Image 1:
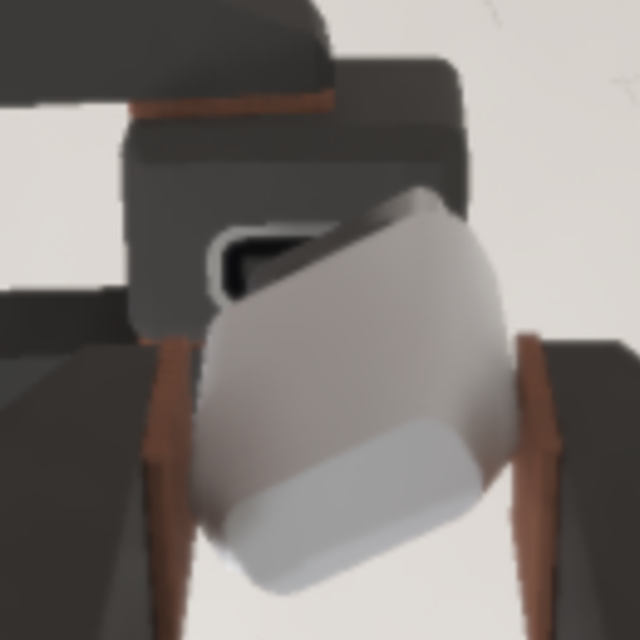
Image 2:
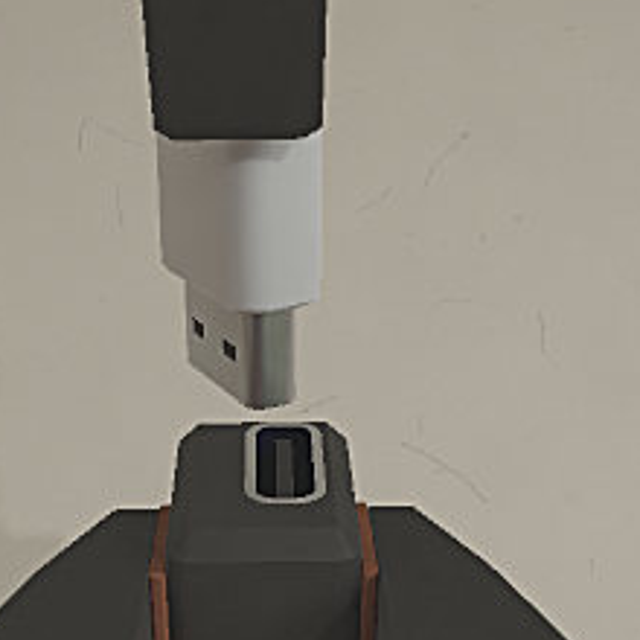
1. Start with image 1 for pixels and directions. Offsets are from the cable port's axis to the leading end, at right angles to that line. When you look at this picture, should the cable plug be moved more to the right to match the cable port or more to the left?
left
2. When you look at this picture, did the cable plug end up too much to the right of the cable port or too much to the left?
right
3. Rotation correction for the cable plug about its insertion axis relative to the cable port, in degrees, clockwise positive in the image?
+27
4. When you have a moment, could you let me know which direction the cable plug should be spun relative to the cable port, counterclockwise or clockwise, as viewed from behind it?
Clockwise
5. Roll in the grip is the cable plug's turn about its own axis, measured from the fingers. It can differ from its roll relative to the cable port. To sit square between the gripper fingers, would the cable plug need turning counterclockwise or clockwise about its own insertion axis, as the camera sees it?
Clockwise
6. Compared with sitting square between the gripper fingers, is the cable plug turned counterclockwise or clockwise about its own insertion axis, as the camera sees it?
Counterclockwise
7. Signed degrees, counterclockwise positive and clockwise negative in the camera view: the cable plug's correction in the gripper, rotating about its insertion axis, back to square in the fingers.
-27°
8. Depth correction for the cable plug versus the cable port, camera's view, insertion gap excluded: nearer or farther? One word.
farther
